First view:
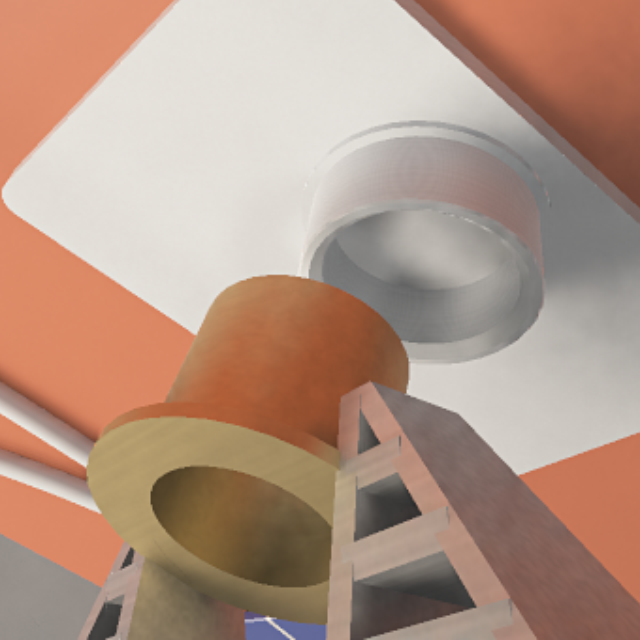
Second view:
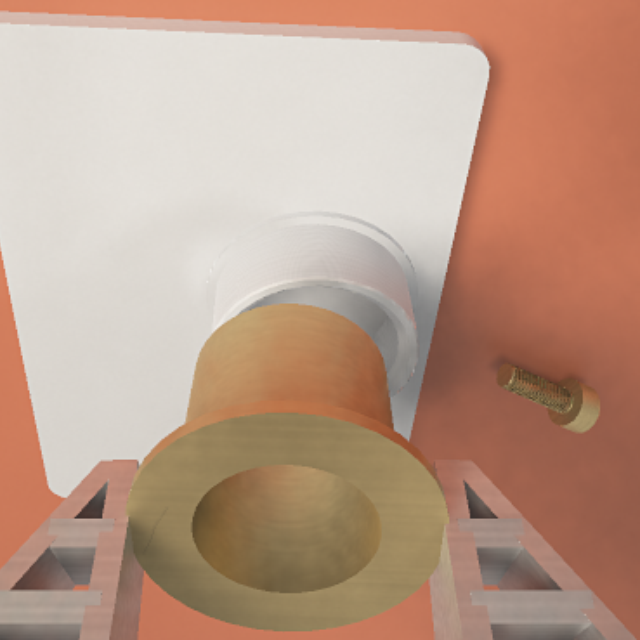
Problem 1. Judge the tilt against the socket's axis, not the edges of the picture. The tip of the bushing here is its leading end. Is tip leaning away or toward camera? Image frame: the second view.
away
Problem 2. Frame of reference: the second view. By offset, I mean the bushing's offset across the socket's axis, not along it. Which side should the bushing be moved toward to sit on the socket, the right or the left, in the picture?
right
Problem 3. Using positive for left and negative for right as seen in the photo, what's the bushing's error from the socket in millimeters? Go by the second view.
+4.4 mm
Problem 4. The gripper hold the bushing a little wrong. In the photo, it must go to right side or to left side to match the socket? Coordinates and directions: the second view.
Right side
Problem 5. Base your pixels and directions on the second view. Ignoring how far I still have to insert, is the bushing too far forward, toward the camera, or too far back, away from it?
It's too far forward.
